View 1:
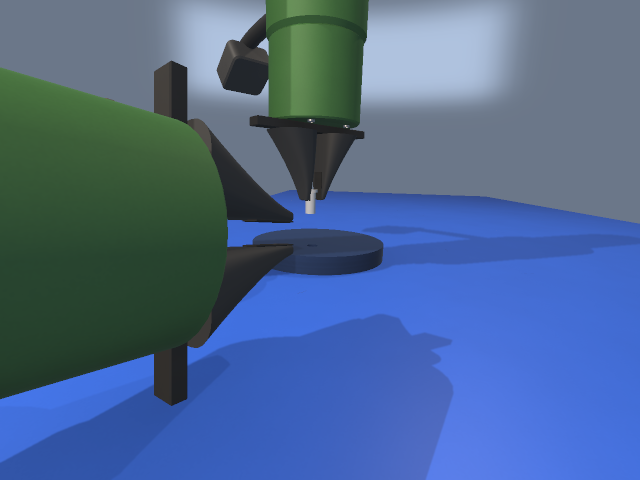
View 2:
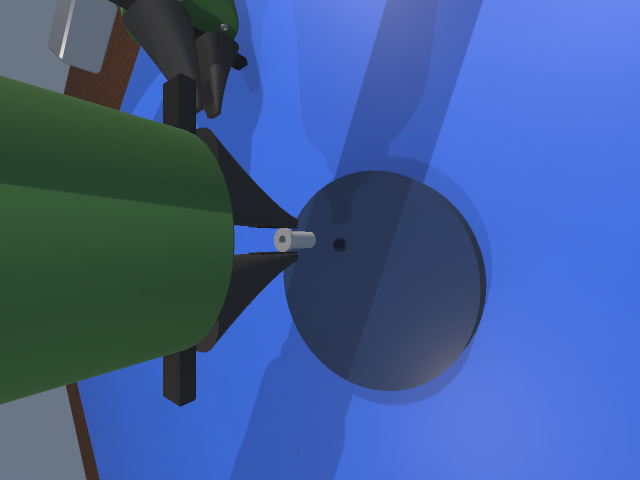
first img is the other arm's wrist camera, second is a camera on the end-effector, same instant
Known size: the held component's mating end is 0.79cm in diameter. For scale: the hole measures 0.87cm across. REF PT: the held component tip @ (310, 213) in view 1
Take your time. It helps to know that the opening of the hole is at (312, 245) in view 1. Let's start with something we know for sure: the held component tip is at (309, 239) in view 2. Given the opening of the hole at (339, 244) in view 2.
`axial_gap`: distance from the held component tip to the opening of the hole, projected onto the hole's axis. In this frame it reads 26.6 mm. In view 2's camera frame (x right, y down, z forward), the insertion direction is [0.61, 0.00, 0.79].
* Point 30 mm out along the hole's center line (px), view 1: (313, 208)
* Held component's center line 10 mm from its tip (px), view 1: (310, 200)
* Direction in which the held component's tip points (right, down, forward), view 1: [-0.03, 0.98, 0.19]
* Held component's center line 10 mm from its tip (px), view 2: (295, 239)
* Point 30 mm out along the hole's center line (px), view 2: (304, 245)
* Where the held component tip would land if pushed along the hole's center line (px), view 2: (339, 239)
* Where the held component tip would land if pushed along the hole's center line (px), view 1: (309, 245)

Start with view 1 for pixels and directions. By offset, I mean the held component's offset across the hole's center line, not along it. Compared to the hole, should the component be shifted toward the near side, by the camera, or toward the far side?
Toward the far side, 2 mm.

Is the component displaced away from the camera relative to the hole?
No
